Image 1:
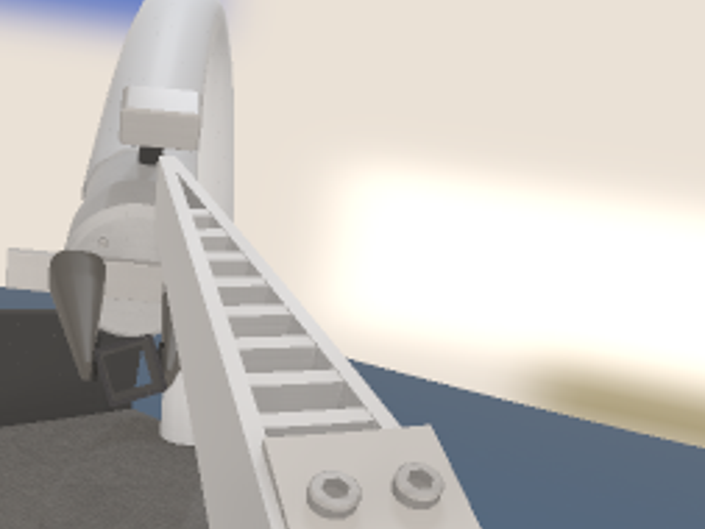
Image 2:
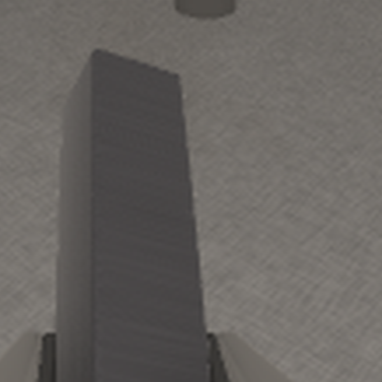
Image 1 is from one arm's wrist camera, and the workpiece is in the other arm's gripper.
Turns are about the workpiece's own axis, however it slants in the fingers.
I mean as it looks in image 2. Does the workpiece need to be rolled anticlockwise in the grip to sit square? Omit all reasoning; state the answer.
Yes
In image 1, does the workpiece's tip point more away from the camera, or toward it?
Toward
